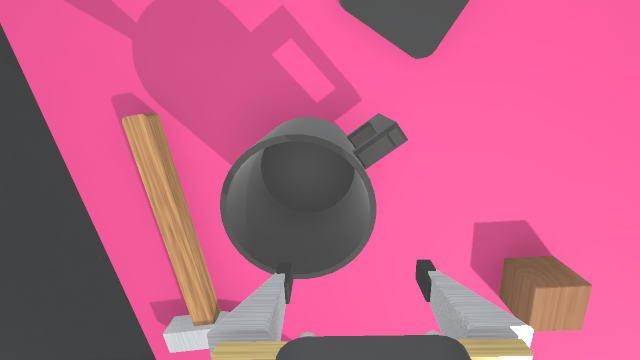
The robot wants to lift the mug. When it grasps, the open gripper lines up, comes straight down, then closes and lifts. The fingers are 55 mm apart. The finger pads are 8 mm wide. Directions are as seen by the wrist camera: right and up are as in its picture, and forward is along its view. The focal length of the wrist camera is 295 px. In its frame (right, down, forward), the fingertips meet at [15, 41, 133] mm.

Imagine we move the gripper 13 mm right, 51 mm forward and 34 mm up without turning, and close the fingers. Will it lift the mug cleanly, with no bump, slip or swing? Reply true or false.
true

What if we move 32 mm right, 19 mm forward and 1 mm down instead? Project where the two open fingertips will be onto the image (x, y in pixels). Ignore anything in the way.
[358, 262] and [466, 260]

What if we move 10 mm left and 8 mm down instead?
[270, 289] and [393, 287]

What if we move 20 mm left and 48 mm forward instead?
[268, 247] and [358, 245]

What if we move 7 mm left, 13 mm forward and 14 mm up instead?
[280, 234] and [392, 232]

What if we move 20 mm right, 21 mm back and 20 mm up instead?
[341, 236] and [488, 233]

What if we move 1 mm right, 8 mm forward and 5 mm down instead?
[297, 277] and [412, 275]

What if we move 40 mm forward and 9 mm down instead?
[299, 265] and [393, 263]
